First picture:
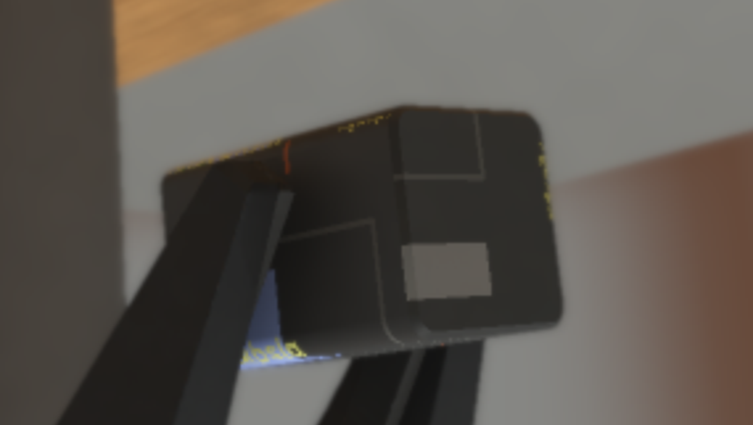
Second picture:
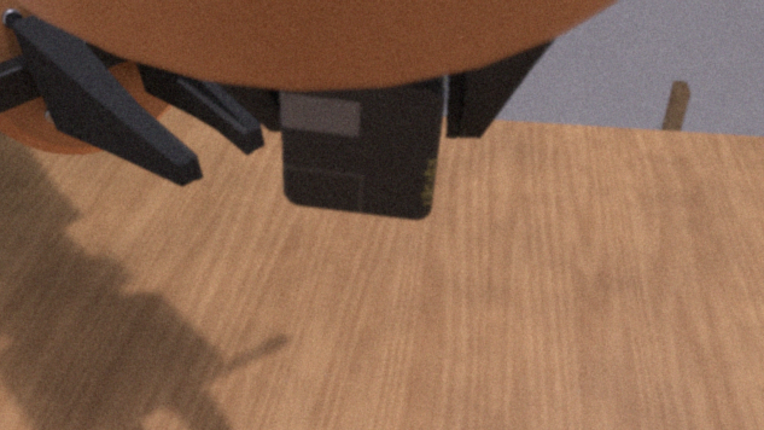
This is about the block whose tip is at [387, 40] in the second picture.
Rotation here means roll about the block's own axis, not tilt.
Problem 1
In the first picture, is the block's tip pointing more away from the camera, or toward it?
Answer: Toward
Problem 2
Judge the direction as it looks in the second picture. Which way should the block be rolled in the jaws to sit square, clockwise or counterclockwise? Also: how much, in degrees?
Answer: Counterclockwise, 4°
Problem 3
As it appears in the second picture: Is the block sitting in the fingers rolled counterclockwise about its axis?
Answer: No
